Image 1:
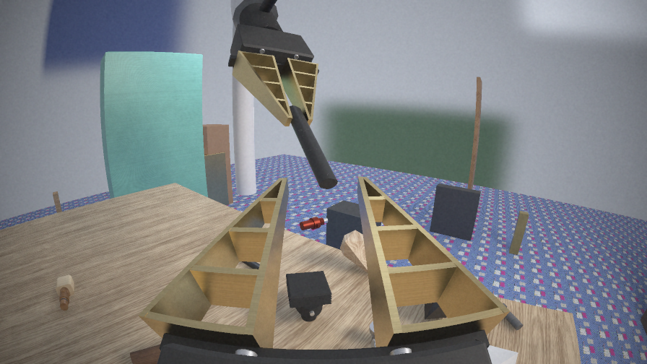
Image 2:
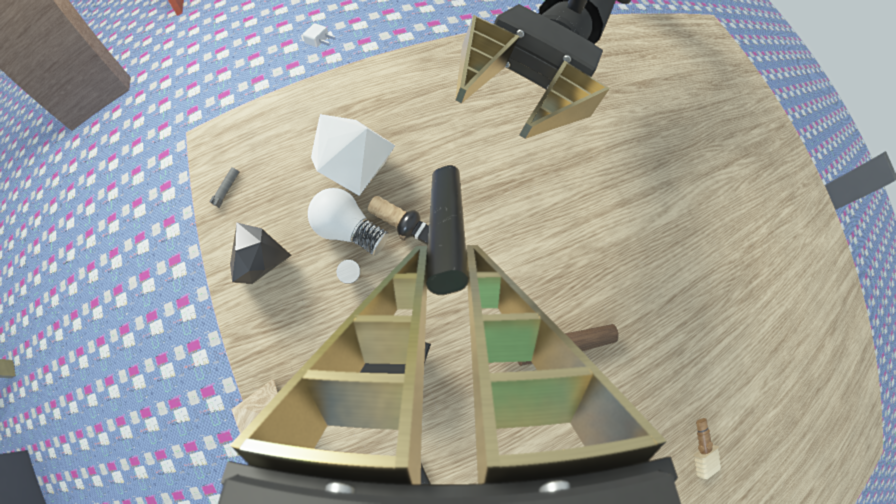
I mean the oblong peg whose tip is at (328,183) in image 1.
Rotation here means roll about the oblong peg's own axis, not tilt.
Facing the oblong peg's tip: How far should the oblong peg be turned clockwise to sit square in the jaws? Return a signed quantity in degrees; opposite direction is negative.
-20
